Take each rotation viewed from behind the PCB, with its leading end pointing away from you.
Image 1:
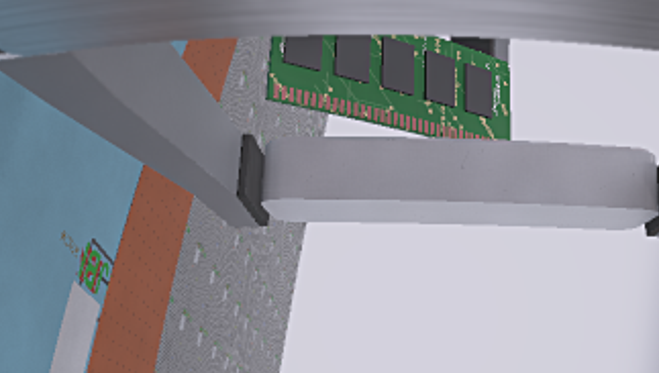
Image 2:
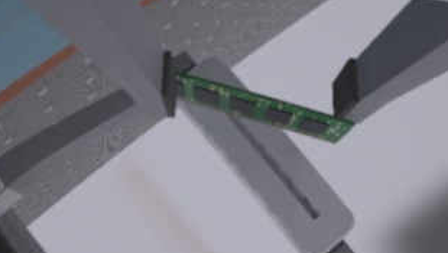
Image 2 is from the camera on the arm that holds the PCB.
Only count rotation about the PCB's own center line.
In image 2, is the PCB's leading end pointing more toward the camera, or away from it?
away

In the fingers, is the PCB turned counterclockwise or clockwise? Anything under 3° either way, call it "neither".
clockwise
